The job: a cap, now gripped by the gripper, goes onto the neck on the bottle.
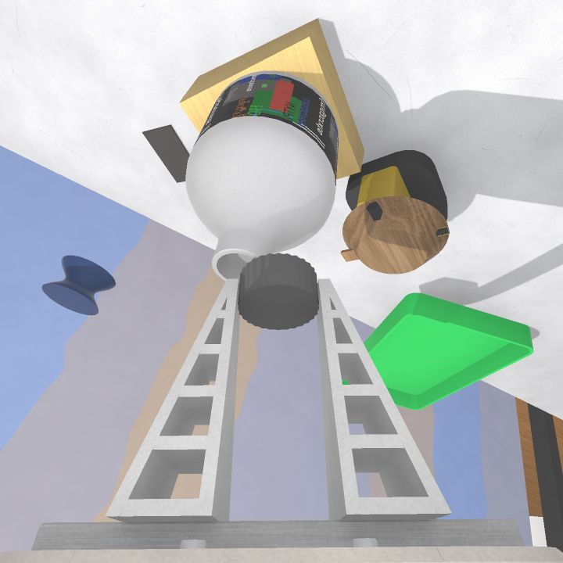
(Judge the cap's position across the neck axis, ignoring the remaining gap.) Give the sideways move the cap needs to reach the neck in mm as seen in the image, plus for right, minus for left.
-15.2 mm
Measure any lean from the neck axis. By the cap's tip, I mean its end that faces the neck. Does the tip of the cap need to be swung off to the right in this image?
Yes.
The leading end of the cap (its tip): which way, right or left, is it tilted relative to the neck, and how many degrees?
Left, 8°
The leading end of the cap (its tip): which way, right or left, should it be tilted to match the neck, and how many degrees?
Right, 8°
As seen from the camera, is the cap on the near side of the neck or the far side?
near
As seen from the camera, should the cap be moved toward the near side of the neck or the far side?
far
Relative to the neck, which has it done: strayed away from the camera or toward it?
toward
